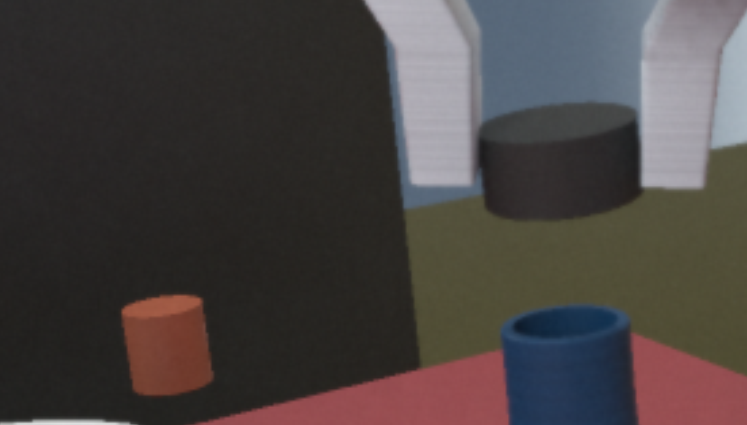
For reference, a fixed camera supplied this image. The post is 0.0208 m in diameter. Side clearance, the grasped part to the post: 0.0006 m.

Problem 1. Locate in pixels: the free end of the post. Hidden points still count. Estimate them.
(565, 322)
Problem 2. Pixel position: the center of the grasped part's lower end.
(564, 197)
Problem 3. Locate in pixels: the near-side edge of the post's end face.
(566, 340)
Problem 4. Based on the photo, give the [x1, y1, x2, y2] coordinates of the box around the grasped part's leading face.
[485, 175, 644, 221]
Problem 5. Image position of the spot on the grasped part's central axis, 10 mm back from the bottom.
(557, 136)
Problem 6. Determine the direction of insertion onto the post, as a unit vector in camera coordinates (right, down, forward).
[0.08, 0.96, 0.26]
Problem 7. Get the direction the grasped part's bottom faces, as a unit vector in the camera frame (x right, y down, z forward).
[0.11, 0.94, 0.32]
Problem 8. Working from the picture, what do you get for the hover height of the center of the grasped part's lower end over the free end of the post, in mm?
19.3
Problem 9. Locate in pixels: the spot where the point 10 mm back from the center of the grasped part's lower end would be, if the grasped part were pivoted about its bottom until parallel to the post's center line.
(559, 135)
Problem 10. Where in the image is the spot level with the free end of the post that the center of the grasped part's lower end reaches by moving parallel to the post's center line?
(574, 314)
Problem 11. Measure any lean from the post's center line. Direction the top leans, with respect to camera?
Toward the camera.
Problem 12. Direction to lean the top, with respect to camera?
Away from the camera.
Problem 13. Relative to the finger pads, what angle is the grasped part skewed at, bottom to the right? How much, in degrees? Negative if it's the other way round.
7
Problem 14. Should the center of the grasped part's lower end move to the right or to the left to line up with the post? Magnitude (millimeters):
1.6 mm left
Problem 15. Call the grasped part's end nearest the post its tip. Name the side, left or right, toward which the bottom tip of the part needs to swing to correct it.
left
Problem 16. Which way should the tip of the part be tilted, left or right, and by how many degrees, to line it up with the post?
Left, 2 degrees
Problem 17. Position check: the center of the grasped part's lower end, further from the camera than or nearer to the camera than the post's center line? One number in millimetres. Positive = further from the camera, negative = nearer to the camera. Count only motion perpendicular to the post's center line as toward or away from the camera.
4.3
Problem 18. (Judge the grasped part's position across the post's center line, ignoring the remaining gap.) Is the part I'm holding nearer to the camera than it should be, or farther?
It's farther than it should be.
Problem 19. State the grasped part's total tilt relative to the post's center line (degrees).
4
